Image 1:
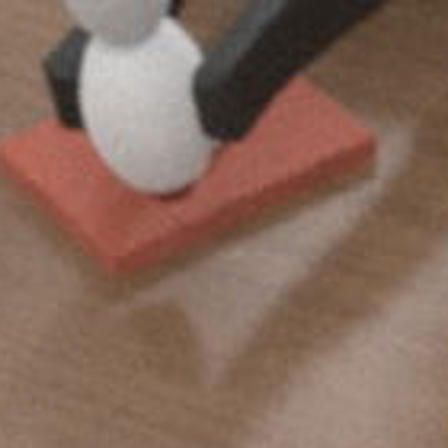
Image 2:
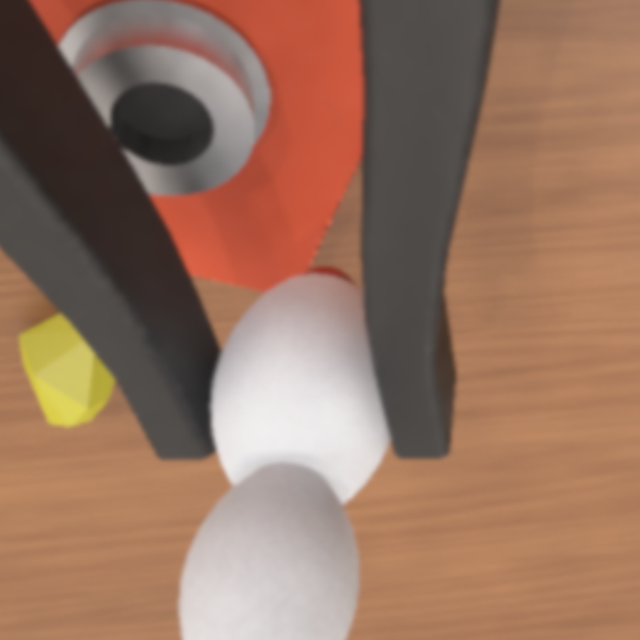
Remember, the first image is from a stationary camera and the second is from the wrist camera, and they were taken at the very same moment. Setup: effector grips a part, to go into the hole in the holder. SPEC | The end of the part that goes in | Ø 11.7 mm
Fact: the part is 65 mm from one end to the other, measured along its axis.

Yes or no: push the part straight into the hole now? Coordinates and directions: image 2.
No. Swing the part's tail end 11 degrees right and 2 degrees closer to the camera, pivoting on its leading end. Move the part 21 mm left and 26 mm closer to the camera. Then slide it straight in.
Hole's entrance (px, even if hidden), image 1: (171, 92)
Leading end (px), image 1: (173, 192)
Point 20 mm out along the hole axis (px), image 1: (166, 11)
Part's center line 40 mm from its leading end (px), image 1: (125, 14)
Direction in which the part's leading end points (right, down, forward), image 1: [0.15, 0.85, 0.50]
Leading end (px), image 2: (328, 284)
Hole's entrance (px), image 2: (162, 125)
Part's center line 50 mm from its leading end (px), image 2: (272, 583)
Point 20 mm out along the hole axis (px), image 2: (156, 233)
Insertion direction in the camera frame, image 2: [-0.17, -0.78, 0.60]
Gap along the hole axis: 1 mm
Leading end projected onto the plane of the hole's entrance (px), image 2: (328, 280)
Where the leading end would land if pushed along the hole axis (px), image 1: (174, 195)
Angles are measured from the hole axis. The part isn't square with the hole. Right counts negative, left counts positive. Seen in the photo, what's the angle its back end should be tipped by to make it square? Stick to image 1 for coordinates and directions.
-10°
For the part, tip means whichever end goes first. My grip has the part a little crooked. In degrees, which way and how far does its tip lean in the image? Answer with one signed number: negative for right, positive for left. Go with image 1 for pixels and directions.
-10°
